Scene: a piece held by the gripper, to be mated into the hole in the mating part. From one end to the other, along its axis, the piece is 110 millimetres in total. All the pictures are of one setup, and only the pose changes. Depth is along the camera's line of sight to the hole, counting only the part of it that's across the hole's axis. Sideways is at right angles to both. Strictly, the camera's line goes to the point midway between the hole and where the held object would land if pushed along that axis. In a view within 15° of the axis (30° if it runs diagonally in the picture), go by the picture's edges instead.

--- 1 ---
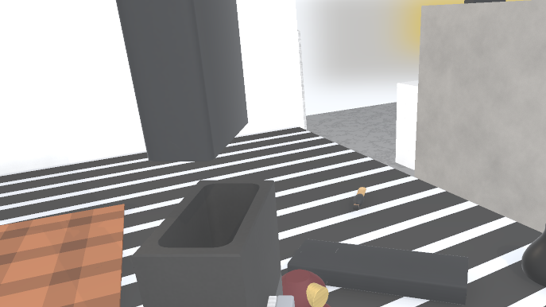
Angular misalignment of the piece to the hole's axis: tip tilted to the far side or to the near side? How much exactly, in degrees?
0°
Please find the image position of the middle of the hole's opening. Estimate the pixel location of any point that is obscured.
(215, 210)
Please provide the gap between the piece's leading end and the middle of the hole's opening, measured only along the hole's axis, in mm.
18.4

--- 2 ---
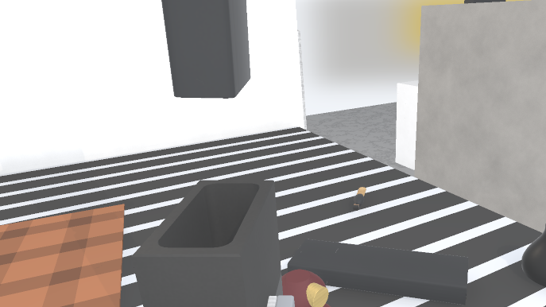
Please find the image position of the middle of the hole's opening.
(215, 210)
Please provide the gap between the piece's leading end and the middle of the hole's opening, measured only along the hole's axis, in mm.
28.2

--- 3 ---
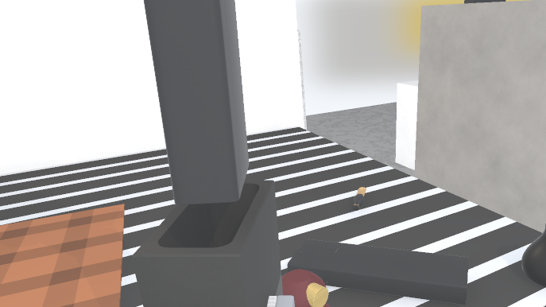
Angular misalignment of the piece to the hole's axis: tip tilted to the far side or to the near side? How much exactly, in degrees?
5° to the near side
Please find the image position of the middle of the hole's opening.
(215, 210)
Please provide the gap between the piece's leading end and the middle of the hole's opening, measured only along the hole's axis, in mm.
7.6

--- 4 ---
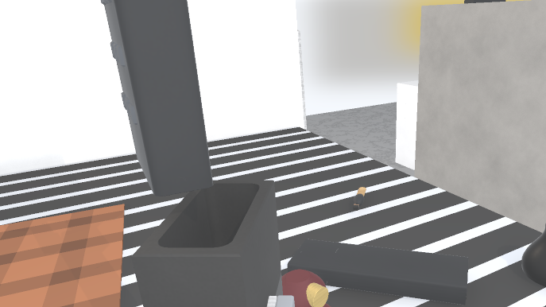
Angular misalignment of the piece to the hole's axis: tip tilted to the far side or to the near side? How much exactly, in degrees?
0°
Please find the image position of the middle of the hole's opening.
(215, 210)
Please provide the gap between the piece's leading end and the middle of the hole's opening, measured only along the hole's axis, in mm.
7.8

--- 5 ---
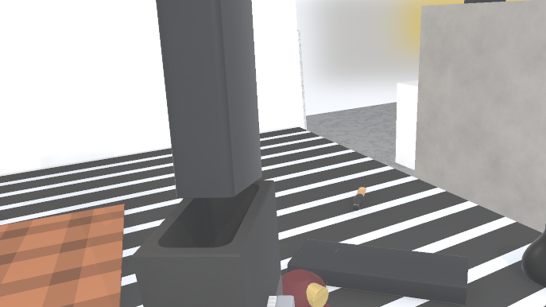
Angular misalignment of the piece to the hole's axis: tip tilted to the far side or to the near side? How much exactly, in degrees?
11° to the near side
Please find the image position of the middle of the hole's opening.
(215, 210)
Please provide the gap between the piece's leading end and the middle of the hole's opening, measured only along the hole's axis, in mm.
3.8

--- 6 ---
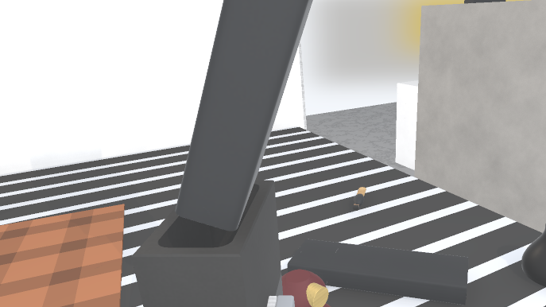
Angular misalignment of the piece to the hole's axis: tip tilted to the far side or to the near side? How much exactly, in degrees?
10° to the far side
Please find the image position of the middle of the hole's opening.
(215, 210)
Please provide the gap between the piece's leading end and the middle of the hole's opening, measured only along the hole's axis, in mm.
5.9

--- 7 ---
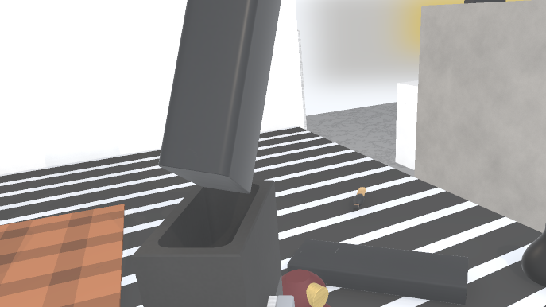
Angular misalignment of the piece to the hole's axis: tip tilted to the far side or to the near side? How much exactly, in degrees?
25° to the near side
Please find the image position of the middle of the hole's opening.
(215, 210)
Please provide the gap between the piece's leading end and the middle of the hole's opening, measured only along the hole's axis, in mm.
10.1

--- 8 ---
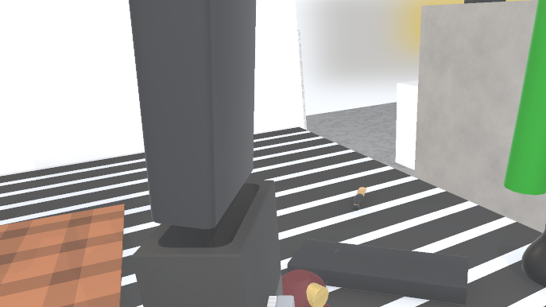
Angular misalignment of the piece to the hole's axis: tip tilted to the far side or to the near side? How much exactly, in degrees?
5° to the far side
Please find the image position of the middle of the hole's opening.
(215, 210)
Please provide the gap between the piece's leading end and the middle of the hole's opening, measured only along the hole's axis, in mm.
6.2
